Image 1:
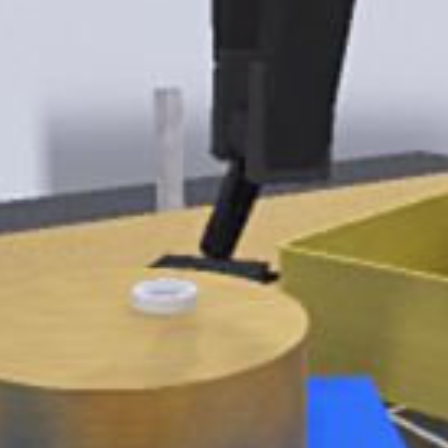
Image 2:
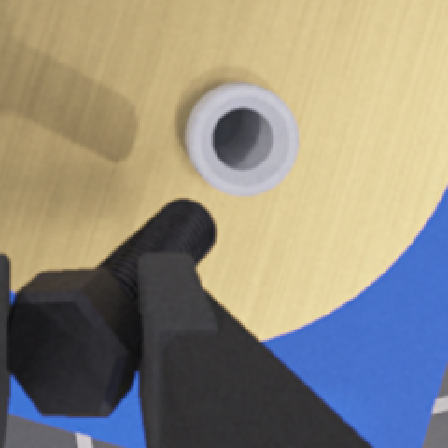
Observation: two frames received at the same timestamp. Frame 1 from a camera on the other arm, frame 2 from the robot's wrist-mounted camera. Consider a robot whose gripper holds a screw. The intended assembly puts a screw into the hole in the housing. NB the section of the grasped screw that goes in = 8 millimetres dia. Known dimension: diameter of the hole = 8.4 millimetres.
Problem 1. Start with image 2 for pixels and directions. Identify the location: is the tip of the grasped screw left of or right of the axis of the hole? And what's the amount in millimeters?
9.6 mm left
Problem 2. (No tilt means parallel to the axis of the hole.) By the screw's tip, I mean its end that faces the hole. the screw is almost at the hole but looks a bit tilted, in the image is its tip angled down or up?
its tip is angled up.
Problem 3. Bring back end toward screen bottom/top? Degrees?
Toward screen top, 8°
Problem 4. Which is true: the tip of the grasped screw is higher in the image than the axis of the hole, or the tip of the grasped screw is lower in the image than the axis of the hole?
Lower
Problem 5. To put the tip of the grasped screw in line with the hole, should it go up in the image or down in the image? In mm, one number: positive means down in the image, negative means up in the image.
-8.8
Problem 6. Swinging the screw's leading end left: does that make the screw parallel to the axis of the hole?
Yes
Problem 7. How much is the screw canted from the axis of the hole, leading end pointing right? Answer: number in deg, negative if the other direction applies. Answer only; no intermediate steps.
30
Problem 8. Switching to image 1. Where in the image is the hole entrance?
(164, 288)
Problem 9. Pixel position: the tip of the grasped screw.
(215, 250)
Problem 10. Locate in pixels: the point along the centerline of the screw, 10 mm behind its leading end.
(229, 216)
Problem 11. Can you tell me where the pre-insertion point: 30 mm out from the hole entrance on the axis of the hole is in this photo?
(161, 156)
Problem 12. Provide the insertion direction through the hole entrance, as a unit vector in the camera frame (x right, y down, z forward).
[0.01, 0.98, 0.21]
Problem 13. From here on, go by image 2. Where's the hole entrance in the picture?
(245, 141)
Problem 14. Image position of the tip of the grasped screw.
(188, 227)
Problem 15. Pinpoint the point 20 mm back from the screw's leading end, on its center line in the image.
(123, 292)
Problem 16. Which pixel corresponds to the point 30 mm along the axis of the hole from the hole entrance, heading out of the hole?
(310, 186)
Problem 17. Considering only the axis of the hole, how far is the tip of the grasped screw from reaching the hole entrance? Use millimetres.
10.2 mm
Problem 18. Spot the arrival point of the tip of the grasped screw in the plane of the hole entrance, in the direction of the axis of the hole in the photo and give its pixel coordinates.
(173, 209)
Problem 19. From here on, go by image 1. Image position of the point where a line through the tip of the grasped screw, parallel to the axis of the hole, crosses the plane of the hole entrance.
(216, 296)
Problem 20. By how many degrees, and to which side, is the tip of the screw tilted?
17° to the left
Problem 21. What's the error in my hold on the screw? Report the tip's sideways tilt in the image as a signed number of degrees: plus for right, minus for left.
-17°
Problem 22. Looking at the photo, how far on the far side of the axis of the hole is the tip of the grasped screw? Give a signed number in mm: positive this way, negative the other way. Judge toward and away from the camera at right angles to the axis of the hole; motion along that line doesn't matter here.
-6.3
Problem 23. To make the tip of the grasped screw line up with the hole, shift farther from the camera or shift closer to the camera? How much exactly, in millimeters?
6.3 mm farther
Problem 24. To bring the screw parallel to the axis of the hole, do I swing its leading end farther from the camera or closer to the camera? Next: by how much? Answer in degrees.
27° closer
